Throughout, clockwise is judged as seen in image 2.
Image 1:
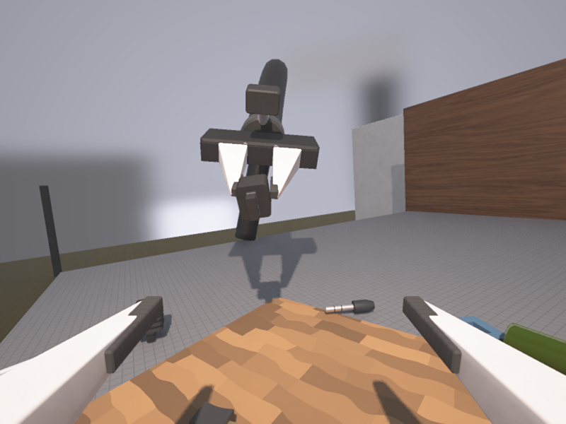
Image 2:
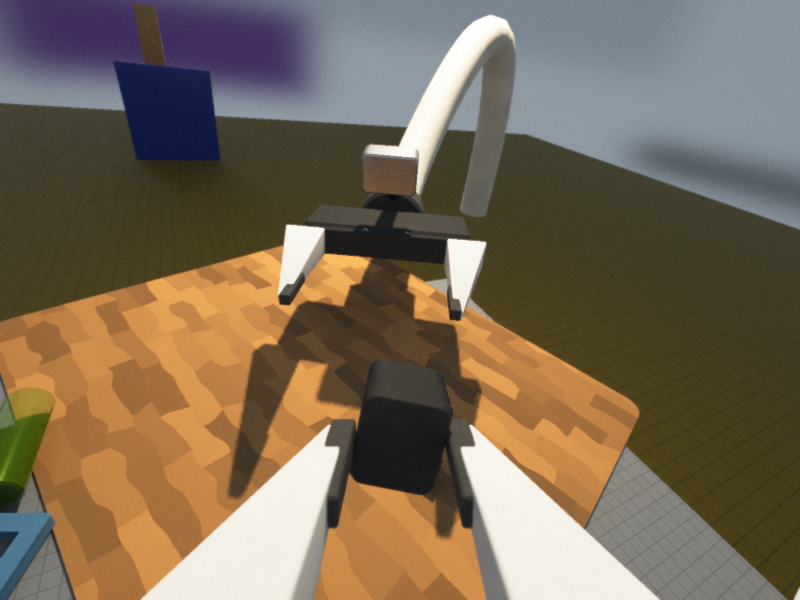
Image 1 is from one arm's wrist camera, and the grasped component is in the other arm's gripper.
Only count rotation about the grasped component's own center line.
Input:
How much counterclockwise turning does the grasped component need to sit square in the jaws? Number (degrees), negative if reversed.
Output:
+12
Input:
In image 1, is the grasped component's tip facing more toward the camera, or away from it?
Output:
toward
